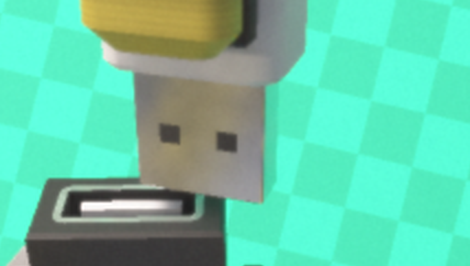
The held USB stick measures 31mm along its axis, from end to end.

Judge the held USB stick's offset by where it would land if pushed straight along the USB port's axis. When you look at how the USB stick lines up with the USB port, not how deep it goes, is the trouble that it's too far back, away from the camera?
No

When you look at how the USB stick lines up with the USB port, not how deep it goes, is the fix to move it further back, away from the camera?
Yes

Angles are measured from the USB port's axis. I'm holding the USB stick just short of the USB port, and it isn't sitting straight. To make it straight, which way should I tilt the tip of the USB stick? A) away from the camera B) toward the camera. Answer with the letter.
A

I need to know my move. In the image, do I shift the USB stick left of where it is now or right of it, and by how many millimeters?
Left of it, 7.4 mm

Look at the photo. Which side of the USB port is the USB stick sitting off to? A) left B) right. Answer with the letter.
B

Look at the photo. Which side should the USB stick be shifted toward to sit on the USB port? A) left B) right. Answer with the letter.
A

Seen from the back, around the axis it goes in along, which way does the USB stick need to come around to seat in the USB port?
Counterclockwise

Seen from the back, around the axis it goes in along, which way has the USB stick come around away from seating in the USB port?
Clockwise

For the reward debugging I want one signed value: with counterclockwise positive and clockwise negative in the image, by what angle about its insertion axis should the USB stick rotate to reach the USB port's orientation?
19°
